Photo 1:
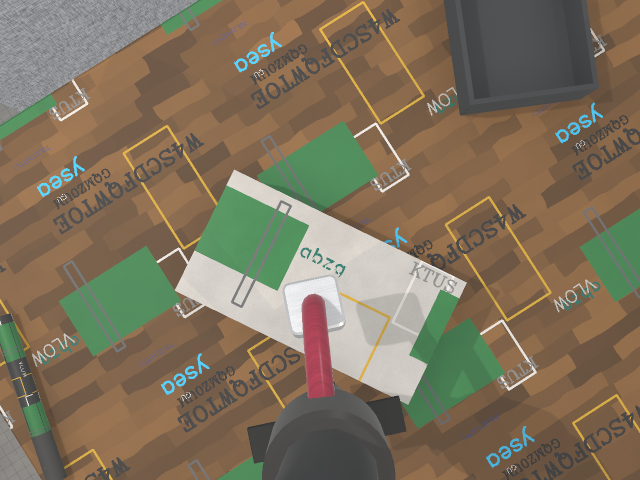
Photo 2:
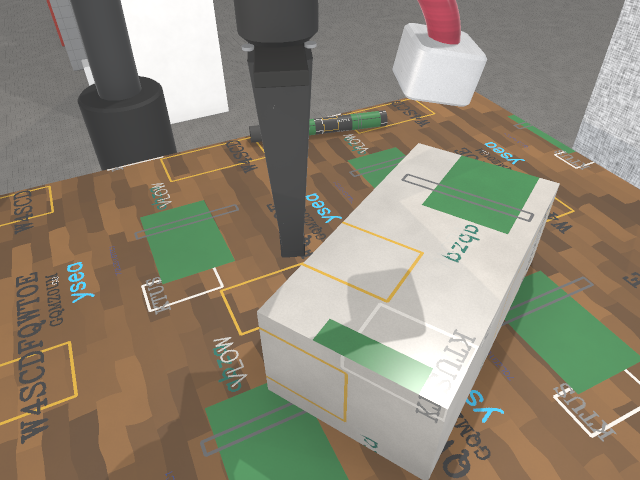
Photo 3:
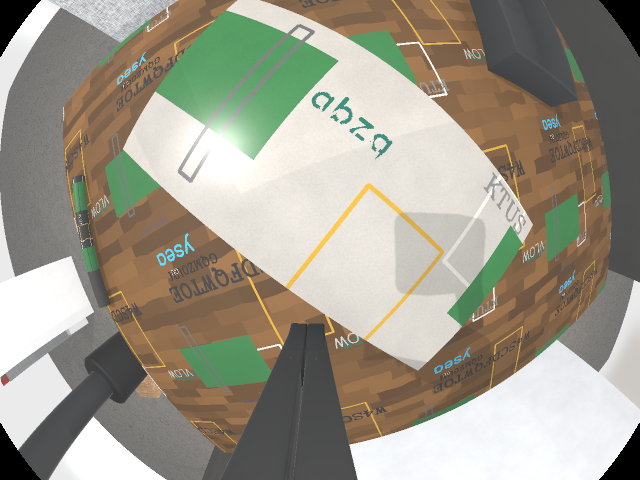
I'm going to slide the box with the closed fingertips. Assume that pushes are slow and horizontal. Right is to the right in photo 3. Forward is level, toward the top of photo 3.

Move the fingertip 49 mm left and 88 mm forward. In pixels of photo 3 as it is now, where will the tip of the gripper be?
[199, 153]

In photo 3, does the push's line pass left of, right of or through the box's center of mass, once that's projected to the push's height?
Left of it

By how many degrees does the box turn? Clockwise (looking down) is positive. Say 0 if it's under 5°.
14

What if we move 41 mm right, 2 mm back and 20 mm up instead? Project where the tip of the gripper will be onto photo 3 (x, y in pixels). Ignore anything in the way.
[398, 359]

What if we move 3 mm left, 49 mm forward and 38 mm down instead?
[305, 226]
